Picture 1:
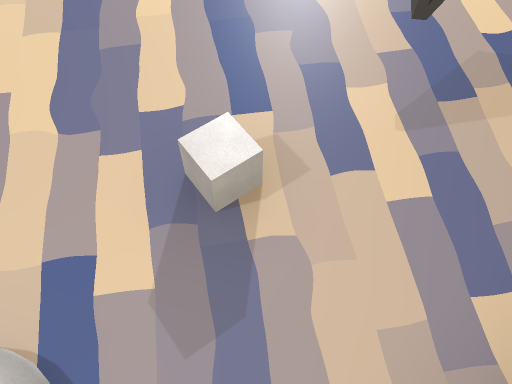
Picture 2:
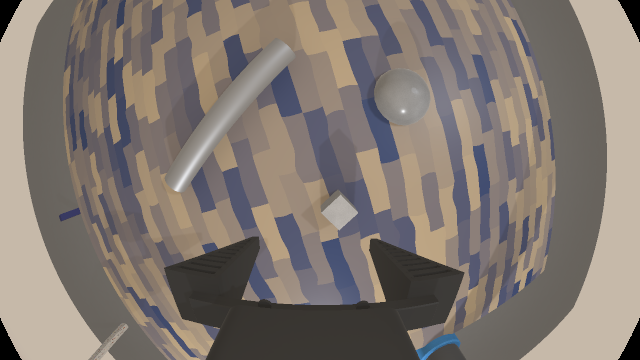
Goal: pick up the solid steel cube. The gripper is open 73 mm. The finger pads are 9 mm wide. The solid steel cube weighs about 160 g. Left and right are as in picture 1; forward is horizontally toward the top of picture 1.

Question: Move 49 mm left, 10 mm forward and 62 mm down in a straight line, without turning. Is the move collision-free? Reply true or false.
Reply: true
